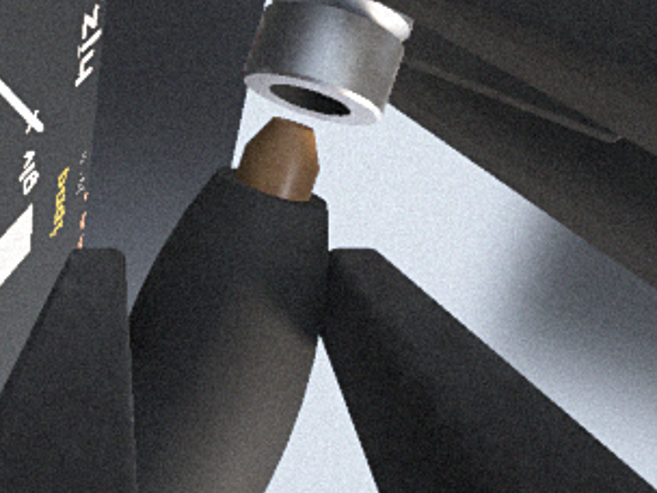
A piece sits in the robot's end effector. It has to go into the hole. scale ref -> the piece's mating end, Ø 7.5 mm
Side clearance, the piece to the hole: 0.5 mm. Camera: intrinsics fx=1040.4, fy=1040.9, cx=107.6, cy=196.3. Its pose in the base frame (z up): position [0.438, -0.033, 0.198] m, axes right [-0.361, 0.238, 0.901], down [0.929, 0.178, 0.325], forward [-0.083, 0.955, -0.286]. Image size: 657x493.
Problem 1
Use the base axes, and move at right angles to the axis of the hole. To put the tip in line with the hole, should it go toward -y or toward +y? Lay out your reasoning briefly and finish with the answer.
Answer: Move to the right ≈ 0.7 mm, along [-0.03, 0.14, 0.99]
Move away from the viewer ≈ 5.5 mm, along [0.00, 0.99, -0.14]
y: 0.7 × 0.14 + 5.5 × 0.99 = 5.5 mm
=> +y
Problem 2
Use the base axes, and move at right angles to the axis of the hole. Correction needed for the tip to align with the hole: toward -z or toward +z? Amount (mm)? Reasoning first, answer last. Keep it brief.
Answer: Move to the right ≈ 0.7 mm, along [-0.03, 0.14, 0.99]
Move away from the viewer ≈ 5.5 mm, along [0.00, 0.99, -0.14]
z: 0.7 × 0.99 + 5.5 × -0.14 = -0.1 mm
=> 0.1 mm -z
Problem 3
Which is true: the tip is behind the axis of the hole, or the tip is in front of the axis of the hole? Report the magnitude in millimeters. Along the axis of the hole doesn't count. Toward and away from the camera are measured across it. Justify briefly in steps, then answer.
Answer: Tip at (293, 123), hole at (309, 100)
Gap along the axis ≈ 3.9 mm
Pushed straight in, it lands at (306, 84)
Its miss has a component of 14.1 px toward the viewer
Scale that way ≈ 2.54 px/mm
Offset = 14.1 / 2.54 = 5.6 mm
=> 5.6 mm in front
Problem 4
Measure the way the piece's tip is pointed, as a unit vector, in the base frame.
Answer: [-0.94, -0.33, 0.02]
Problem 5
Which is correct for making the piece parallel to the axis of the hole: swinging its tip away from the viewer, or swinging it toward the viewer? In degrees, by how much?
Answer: 20° away
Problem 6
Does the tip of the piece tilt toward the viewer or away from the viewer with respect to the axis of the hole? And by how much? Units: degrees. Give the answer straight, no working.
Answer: 20° toward
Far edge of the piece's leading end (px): (294, 121)
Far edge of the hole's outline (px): (306, 109)
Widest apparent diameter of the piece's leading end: 43 px
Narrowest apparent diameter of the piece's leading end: 5 px
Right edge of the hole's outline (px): (350, 113)
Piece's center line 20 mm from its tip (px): (229, 314)
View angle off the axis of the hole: 76°
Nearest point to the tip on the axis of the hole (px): (297, 137)
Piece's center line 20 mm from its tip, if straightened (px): (225, 324)
